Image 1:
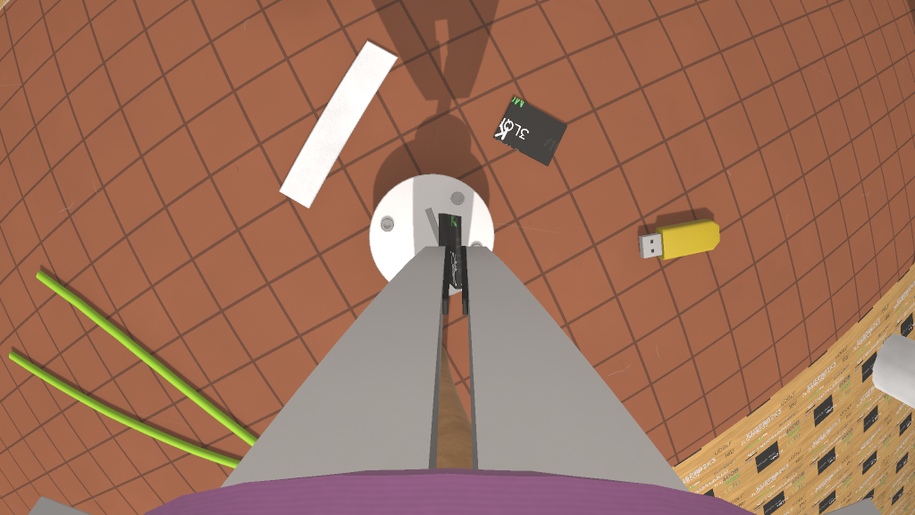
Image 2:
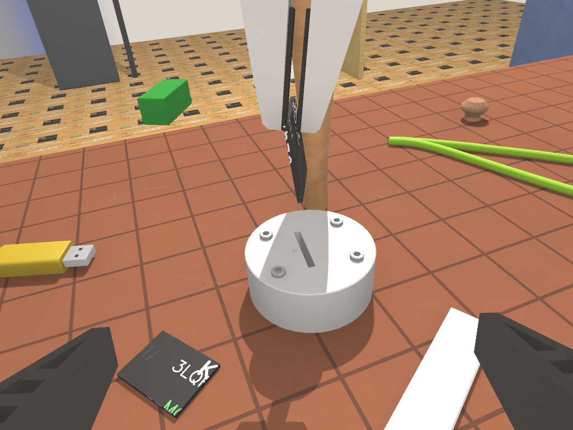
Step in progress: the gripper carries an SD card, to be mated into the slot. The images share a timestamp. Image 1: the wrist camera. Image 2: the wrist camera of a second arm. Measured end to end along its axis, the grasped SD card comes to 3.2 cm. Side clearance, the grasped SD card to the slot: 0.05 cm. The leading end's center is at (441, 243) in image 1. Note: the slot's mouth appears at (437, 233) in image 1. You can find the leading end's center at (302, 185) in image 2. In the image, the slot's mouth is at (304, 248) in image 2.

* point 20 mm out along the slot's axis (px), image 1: (440, 239)
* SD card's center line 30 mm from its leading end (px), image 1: (457, 252)
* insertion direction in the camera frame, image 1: [-0.10, -0.17, 0.98]

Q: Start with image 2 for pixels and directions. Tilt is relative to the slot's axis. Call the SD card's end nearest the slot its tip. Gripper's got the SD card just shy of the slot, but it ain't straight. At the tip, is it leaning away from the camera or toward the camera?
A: Away

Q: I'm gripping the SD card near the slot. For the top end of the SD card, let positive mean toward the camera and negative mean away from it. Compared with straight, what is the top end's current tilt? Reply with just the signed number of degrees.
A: 2
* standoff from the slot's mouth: 33 mm

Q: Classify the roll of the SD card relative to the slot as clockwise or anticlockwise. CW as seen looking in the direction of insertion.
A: clockwise
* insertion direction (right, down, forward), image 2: [0.05, 0.82, 0.58]
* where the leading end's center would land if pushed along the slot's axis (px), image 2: (304, 248)
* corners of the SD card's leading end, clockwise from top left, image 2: (302, 169), (307, 169), (303, 203), (297, 203)
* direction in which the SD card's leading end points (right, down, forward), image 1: [-0.21, -0.12, 0.97]
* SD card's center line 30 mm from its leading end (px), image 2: (290, 114)
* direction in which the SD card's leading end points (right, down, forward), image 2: [0.17, 0.79, 0.59]
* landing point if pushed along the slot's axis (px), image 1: (436, 233)

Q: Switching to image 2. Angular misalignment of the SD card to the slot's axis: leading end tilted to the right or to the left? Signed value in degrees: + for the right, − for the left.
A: 7
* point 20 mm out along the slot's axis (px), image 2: (302, 211)
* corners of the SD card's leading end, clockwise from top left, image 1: (438, 213), (443, 213), (444, 273), (439, 274)

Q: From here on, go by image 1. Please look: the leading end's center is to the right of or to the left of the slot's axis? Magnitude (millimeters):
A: 0 mm

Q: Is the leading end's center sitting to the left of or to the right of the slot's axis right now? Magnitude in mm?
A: 0 mm

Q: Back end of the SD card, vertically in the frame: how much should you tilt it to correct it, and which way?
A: 2°, down
